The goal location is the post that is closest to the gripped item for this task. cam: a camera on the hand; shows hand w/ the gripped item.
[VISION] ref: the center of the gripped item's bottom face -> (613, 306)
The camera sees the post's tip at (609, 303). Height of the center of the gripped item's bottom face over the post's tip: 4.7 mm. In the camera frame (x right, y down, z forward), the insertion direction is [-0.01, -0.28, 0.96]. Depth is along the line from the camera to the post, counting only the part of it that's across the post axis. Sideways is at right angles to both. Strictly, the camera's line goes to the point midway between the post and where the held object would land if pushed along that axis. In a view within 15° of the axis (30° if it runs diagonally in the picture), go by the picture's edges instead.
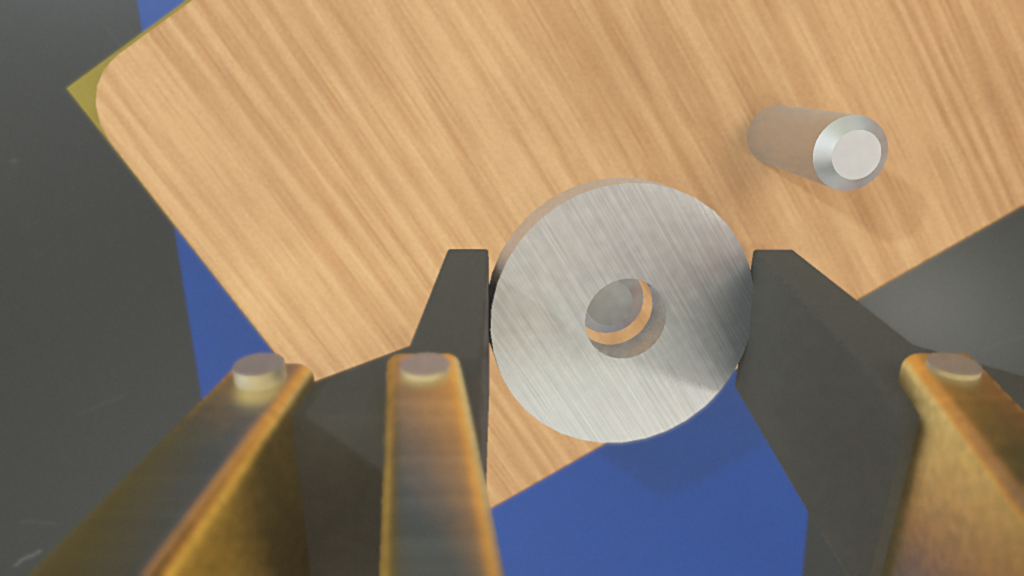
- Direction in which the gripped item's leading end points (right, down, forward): [-0.16, -0.27, 0.95]
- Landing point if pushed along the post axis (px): (609, 297)
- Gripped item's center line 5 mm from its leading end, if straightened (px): (618, 317)
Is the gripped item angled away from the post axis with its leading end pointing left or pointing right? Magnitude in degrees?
8 degrees left
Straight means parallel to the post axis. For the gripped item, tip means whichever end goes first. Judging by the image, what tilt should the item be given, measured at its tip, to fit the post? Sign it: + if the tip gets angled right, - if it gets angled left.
8°
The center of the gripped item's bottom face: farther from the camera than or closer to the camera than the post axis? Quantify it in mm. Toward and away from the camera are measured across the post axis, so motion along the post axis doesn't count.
0.8 mm closer
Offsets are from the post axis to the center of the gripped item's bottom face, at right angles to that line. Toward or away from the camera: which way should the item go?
Away from the camera
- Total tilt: 8 degrees
